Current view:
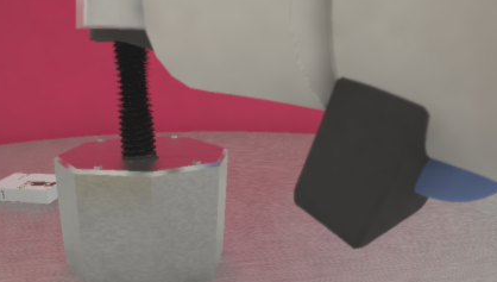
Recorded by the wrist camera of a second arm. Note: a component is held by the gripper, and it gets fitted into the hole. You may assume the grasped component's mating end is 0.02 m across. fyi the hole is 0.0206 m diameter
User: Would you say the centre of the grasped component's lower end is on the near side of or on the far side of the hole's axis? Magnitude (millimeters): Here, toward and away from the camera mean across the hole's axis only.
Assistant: Hard to tell from this view: somewhere between 10.0 mm to the near side and 3.0 mm to the far side. A closer look or another angle would help.

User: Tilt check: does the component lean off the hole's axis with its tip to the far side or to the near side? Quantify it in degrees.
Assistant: near side, 3°

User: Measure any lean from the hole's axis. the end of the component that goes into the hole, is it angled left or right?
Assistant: right

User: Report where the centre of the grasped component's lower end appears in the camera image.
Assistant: (139, 156)

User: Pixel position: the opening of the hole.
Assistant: (140, 158)

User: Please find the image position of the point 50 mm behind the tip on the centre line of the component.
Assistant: (132, 64)

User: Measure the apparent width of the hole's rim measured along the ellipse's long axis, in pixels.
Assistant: 38 px

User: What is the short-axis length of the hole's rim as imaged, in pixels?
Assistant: 9 px

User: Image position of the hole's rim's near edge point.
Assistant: (140, 162)

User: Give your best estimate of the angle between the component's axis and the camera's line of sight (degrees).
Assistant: 80°

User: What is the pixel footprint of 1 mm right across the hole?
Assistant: 1.8

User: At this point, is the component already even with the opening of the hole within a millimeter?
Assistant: yes

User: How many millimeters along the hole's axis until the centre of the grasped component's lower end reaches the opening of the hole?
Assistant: 0.8 mm

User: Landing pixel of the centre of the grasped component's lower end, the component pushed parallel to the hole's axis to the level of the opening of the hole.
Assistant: (139, 157)
